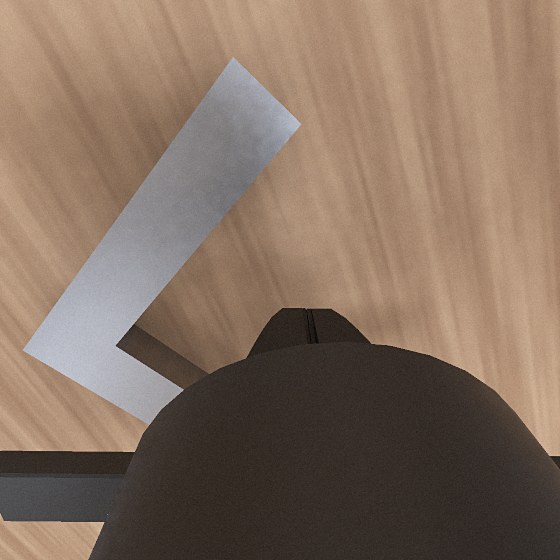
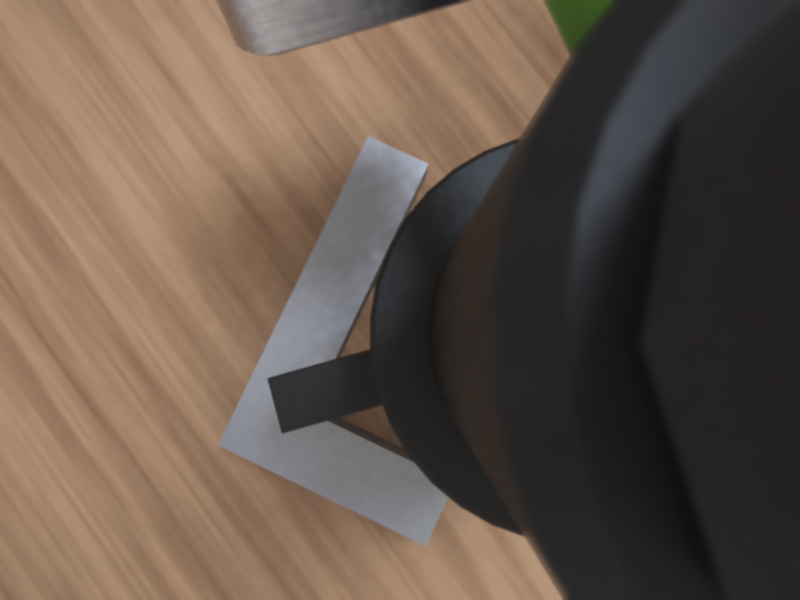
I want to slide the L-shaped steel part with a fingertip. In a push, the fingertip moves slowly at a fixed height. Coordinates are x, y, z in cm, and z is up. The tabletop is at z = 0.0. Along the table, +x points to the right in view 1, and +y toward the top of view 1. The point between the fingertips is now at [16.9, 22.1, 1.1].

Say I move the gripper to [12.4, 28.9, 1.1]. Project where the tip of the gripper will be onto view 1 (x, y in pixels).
[164, 120]

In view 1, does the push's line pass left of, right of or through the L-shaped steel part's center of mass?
Right of it

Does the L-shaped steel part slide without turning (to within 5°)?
No

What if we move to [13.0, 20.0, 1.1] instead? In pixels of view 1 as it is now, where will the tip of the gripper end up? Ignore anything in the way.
[208, 360]

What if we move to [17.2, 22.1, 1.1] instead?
[314, 316]
